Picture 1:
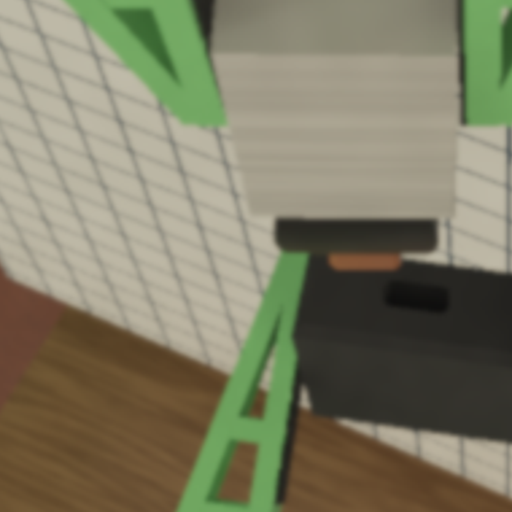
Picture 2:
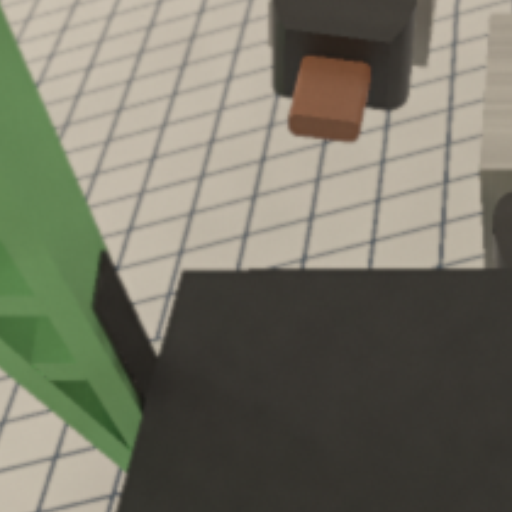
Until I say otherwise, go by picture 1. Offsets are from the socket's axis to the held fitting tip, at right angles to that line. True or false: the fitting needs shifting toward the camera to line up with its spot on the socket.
False

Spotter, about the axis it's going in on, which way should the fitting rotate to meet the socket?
Clockwise

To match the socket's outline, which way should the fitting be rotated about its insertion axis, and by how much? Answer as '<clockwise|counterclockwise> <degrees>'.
clockwise 8

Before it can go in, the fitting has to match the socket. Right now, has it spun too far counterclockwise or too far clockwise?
counterclockwise

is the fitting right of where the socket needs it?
no

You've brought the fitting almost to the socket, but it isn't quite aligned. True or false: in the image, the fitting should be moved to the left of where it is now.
False

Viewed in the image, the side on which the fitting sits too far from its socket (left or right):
Left
